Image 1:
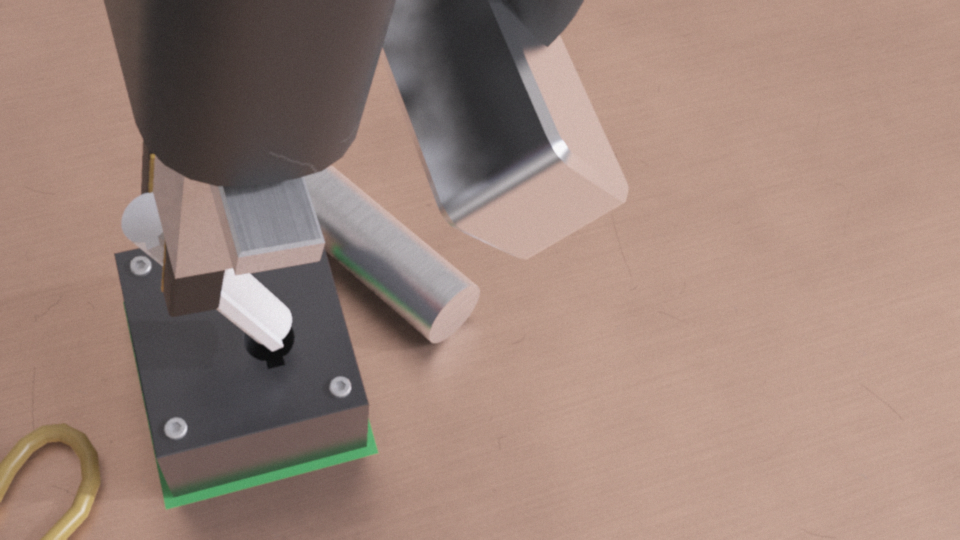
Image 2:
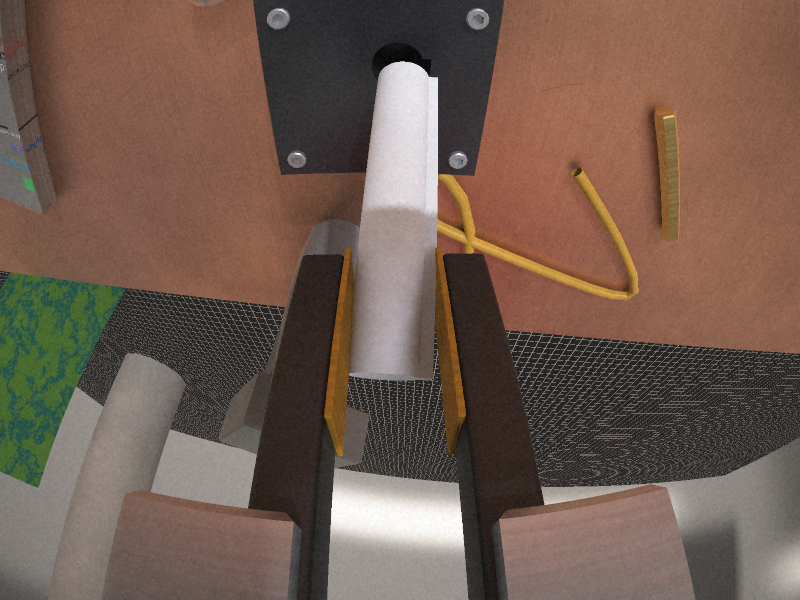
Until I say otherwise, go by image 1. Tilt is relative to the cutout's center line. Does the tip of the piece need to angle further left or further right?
Further left

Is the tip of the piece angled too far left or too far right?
Too far right

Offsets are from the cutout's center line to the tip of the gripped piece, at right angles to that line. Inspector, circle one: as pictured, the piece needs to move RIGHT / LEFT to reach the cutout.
Left

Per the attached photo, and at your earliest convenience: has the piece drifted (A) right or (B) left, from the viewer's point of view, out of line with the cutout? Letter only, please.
A

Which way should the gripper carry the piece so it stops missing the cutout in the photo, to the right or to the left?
It should carry it to the left.

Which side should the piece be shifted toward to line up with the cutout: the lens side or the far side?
the far side
